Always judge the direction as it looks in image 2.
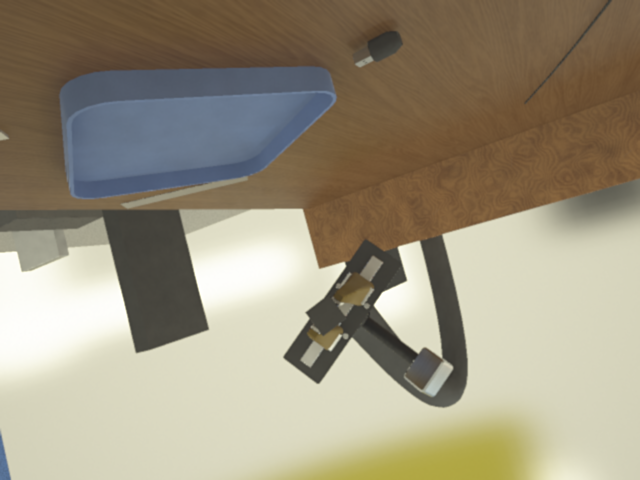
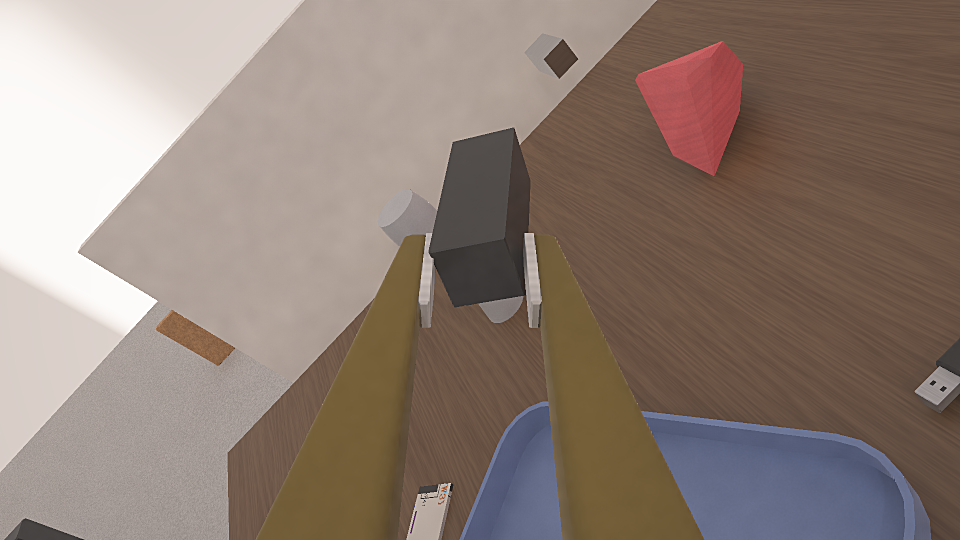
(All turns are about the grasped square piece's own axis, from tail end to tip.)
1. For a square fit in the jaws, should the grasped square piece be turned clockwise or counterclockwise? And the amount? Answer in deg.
17 degrees clockwise
